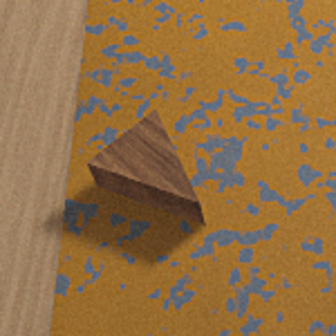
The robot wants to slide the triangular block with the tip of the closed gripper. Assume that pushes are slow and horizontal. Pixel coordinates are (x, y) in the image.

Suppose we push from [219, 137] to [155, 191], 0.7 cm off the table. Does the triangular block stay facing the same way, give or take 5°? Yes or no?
No
